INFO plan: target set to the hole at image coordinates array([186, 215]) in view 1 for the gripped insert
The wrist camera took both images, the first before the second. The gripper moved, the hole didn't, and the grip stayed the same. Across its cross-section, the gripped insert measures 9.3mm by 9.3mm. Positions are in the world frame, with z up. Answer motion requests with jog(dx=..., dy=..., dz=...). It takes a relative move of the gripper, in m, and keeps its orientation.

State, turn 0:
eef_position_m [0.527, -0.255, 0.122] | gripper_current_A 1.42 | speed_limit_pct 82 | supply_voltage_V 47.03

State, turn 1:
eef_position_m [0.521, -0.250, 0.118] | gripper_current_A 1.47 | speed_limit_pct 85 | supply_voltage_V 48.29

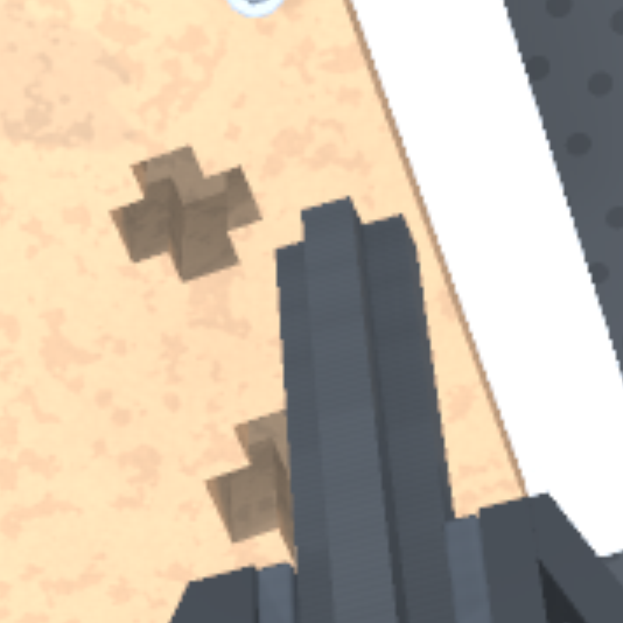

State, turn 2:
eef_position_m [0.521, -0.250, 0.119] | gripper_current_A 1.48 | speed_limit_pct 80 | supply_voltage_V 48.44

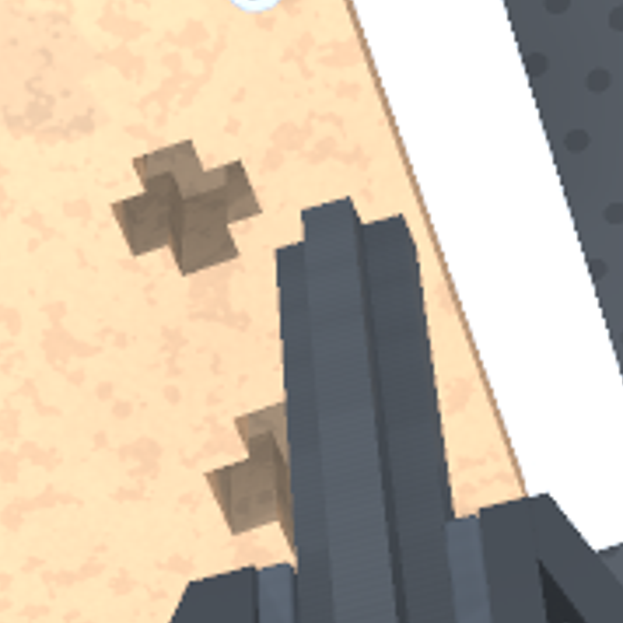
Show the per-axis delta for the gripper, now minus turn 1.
[0.000, 0.000, 0.001]
